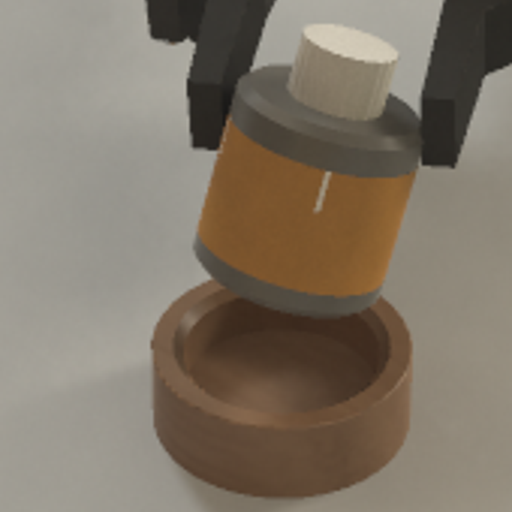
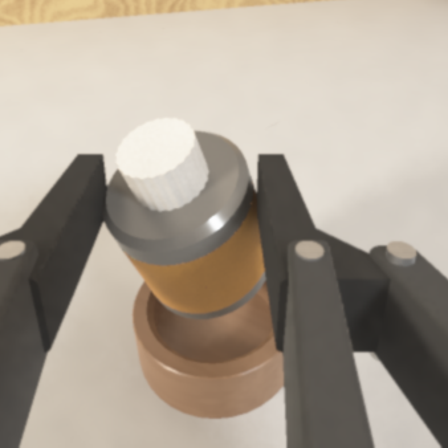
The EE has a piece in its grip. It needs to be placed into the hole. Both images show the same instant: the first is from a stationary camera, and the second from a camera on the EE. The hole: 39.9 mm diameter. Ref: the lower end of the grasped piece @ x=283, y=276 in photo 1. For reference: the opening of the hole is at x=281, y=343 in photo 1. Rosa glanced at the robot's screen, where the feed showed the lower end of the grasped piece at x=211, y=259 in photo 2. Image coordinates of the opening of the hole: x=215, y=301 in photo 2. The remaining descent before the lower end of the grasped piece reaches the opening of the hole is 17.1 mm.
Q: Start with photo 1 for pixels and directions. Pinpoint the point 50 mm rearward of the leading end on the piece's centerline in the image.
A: x=350, y=45
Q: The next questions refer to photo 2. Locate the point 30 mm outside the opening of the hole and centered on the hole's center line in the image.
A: x=210, y=227
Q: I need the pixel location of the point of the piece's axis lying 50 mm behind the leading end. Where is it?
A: x=155, y=147
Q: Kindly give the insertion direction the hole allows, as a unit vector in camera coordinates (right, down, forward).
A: [0.04, 0.89, 0.45]
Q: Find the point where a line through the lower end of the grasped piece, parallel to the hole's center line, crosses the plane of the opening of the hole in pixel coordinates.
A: x=213, y=300
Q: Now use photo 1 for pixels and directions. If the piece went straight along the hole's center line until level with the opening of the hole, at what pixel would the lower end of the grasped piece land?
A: x=283, y=345
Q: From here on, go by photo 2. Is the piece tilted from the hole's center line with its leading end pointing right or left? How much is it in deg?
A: Right, 13 degrees
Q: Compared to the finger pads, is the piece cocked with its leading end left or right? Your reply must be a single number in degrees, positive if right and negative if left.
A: 14
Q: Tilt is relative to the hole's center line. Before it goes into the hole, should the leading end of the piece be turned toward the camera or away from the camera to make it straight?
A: toward
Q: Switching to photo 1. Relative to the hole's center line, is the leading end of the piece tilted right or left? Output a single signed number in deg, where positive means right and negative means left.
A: -14
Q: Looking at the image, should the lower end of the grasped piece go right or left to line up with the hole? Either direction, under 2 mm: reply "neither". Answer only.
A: neither
